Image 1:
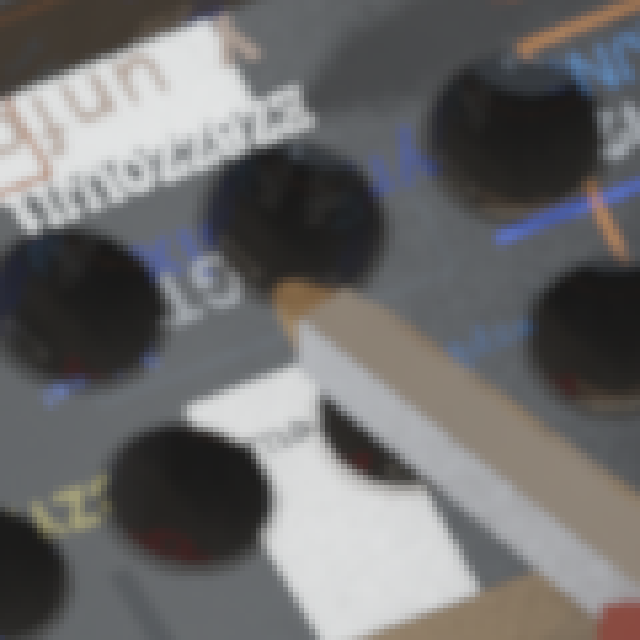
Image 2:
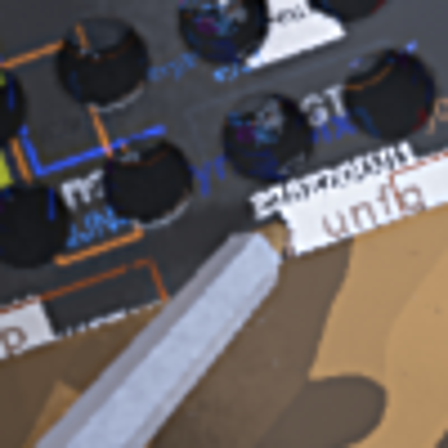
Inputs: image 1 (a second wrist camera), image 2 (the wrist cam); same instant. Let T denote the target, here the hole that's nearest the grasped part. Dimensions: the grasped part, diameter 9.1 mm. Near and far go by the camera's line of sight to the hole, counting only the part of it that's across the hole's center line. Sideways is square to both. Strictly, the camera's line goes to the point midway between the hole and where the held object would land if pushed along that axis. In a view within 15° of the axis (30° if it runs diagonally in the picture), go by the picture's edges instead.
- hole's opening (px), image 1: (293, 226)
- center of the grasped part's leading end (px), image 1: (271, 283)
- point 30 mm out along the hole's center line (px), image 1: (252, 372)
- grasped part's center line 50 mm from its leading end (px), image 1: (562, 511)
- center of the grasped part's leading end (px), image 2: (286, 221)
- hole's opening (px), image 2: (269, 140)
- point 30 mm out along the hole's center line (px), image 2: (303, 218)
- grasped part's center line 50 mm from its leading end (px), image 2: (146, 381)
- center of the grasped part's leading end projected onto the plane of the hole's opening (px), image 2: (262, 164)
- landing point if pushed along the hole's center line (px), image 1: (299, 183)
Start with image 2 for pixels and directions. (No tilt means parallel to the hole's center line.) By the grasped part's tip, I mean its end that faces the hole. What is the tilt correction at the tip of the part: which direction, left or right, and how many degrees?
Left, 29°
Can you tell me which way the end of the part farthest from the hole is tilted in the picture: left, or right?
Left
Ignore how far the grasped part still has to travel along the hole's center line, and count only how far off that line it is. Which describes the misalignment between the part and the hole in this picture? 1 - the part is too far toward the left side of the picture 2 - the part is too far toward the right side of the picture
1
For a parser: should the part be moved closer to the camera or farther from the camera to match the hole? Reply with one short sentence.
It should be moved closer to the camera.
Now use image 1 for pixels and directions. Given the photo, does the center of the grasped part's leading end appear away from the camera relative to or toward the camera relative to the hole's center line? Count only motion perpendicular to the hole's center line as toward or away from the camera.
toward
